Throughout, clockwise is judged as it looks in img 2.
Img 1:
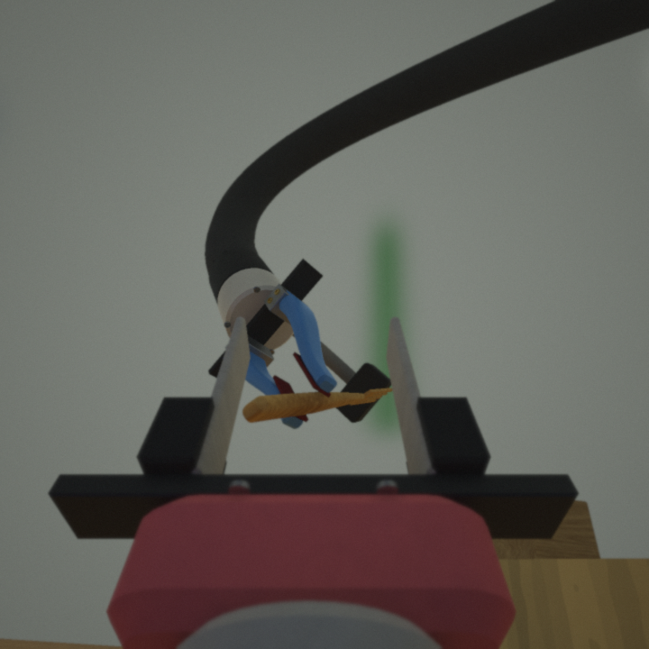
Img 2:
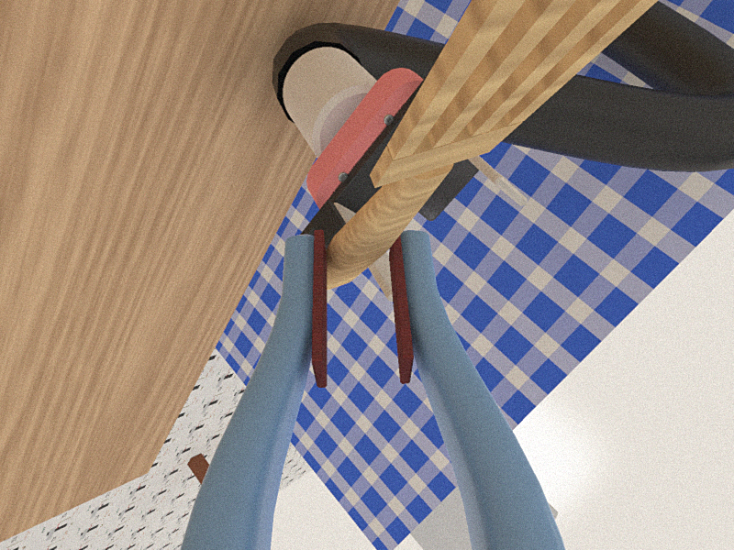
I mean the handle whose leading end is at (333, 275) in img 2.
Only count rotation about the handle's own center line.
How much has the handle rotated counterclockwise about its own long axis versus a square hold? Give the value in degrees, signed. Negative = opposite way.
18

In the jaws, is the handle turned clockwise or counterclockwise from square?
counterclockwise

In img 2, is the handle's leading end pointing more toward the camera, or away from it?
away
